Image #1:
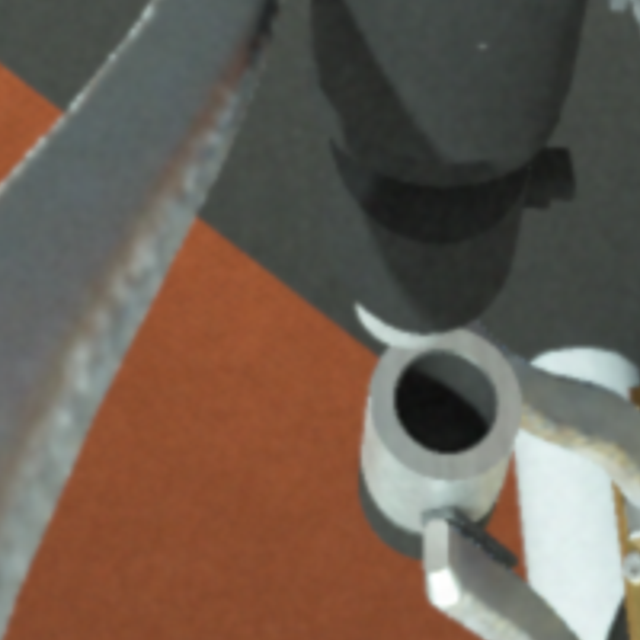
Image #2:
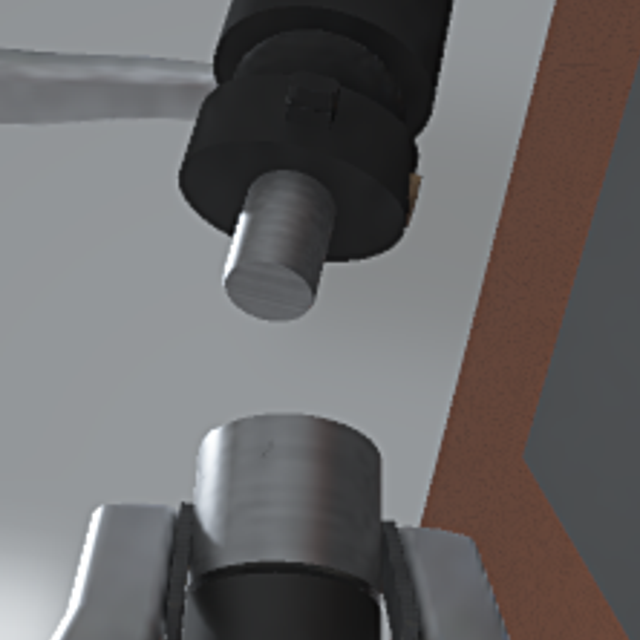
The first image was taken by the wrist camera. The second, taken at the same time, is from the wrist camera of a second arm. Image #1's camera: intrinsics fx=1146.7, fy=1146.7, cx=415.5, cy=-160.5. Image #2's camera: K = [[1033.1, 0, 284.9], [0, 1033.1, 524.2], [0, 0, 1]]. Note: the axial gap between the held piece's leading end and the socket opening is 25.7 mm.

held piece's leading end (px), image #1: (408, 303)
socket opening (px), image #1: (445, 399)
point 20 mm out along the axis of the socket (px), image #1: (465, 310)
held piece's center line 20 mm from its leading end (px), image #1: (426, 160)
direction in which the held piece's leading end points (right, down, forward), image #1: [-0.08, 0.87, 0.49]
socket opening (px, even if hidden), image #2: (290, 461)
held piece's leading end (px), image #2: (268, 292)
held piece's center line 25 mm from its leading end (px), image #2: (308, 139)
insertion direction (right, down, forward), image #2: [-0.04, 0.90, -0.43]
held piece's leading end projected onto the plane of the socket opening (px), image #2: (256, 489)
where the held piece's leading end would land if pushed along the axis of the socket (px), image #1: (390, 421)

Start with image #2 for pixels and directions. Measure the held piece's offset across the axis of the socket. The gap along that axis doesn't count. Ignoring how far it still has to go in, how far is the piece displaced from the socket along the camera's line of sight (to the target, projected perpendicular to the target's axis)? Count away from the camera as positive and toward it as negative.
+6.3 mm

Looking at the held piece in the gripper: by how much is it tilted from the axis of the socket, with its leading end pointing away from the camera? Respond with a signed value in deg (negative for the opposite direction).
-1

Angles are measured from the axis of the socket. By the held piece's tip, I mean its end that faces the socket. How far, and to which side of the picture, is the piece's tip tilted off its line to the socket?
9° to the left

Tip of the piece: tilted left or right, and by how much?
Left by 9°

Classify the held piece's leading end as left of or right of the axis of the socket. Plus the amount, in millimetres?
left, 3.3 mm

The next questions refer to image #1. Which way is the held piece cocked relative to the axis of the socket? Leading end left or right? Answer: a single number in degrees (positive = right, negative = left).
2

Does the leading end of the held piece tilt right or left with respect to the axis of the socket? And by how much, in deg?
right, 2°
